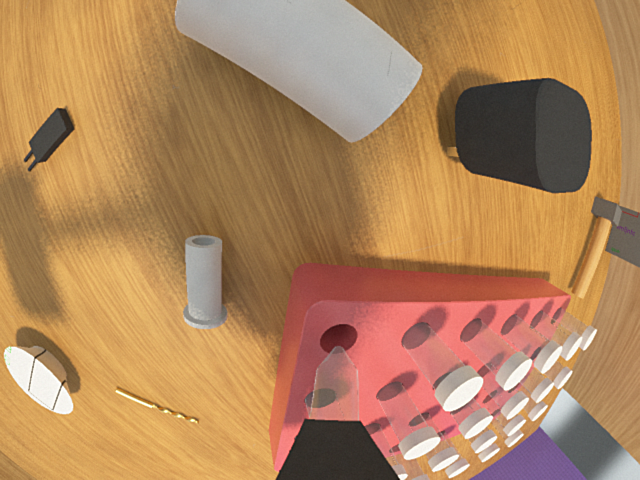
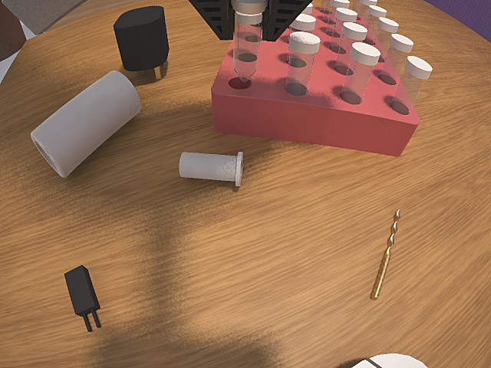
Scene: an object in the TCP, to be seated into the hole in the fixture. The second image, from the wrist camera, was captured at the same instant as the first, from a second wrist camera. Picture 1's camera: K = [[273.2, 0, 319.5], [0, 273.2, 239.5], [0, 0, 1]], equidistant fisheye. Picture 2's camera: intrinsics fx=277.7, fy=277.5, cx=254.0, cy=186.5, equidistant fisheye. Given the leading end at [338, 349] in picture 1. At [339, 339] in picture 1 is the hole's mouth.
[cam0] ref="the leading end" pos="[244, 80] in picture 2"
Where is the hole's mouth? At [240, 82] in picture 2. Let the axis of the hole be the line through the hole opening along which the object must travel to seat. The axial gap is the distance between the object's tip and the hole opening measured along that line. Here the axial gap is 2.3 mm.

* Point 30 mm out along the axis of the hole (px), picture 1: [369, 406]
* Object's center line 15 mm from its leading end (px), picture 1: [336, 381]
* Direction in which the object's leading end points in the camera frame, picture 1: [0.09, -0.33, 0.94]
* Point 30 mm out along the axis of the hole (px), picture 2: [240, 36]
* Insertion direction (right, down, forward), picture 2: [-0.04, 0.58, 0.81]
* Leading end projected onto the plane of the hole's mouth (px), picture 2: [244, 83]
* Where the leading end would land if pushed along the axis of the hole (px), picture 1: [336, 345]
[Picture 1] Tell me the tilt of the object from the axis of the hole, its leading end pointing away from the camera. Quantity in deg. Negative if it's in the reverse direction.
6
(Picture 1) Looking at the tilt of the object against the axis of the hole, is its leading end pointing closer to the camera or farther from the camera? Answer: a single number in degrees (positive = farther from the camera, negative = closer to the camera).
6
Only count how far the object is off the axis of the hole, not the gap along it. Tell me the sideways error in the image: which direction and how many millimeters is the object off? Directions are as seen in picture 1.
Left, 2 mm
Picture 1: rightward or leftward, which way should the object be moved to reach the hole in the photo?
rightward
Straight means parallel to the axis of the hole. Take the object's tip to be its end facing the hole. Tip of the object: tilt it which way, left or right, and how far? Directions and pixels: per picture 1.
17° to the left
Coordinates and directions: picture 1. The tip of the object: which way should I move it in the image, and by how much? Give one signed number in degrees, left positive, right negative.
17°
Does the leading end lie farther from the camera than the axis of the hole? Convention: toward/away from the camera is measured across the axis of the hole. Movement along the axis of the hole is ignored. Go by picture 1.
Yes
